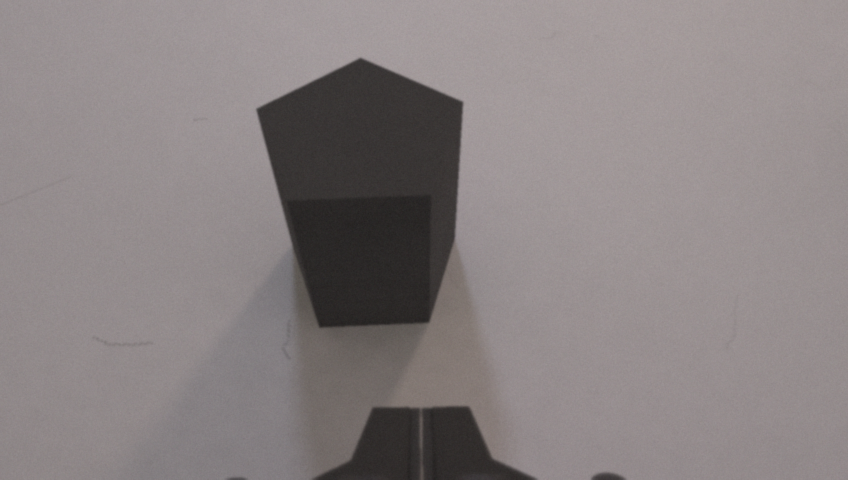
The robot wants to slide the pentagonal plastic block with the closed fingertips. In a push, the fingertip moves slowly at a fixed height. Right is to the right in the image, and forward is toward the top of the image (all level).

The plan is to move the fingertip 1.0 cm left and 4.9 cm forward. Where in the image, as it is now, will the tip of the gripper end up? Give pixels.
(370, 205)

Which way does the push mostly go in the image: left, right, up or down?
up

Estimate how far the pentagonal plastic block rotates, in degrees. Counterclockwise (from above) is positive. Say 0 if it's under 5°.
0

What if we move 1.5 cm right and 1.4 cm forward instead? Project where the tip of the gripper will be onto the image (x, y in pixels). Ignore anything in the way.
(511, 369)

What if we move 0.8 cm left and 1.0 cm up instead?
(366, 425)

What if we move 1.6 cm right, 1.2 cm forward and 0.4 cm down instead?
(519, 390)

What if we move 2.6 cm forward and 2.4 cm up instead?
(421, 218)

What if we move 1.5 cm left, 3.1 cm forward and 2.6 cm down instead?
(351, 349)
